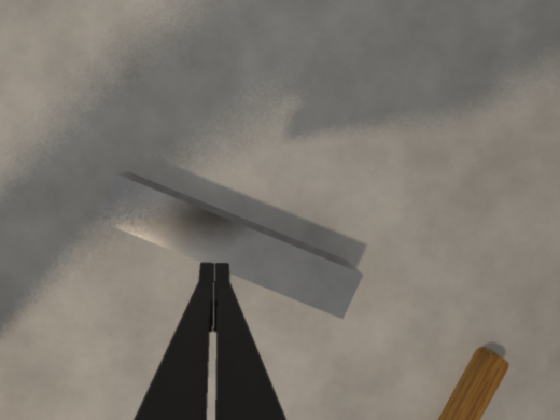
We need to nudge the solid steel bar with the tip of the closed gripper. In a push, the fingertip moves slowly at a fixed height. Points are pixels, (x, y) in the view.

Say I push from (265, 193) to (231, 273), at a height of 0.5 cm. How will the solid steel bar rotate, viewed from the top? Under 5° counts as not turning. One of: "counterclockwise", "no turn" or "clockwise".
clockwise
